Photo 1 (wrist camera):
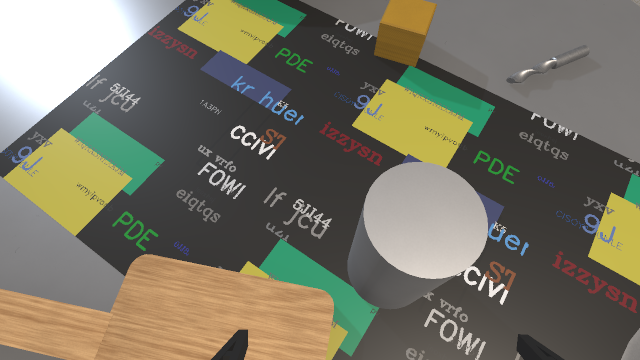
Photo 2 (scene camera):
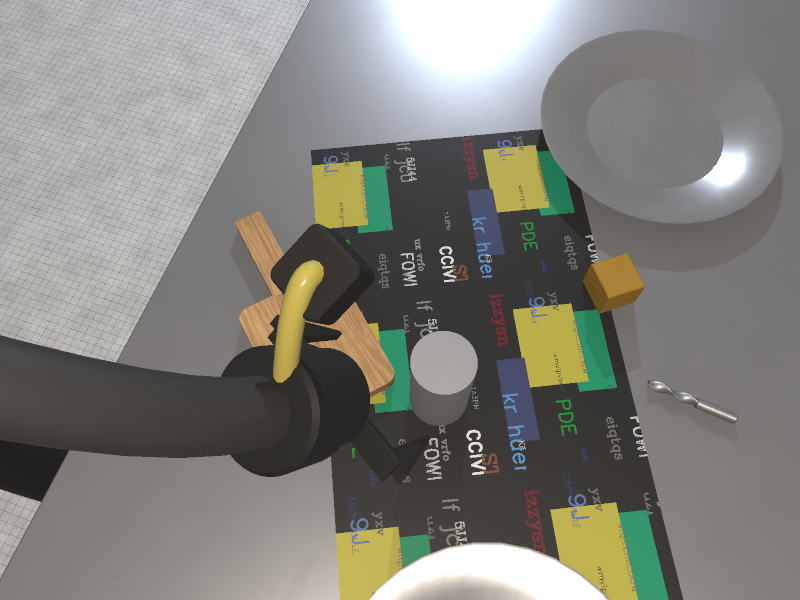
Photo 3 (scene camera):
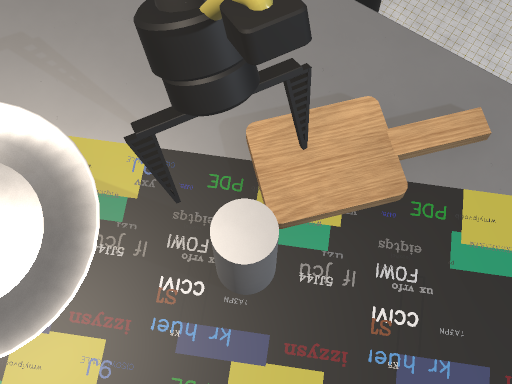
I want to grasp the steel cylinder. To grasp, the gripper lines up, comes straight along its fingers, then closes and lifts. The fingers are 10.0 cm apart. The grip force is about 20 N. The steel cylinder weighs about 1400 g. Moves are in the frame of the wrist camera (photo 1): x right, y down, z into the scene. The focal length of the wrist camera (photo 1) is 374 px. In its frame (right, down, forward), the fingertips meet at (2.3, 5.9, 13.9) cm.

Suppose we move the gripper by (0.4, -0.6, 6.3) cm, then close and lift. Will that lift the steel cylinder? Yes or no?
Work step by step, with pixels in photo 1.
Open fingertips: (276, 278) and (462, 281)
Their height above the table: 2.7 cm
Way in: clear.
The fingers overlap it by 2.4 cm from their tips.
They meet a corner or a slope.
That's too steep for friction to hold.
Answer: No

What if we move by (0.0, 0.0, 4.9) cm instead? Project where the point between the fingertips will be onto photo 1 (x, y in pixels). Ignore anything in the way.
(366, 298)
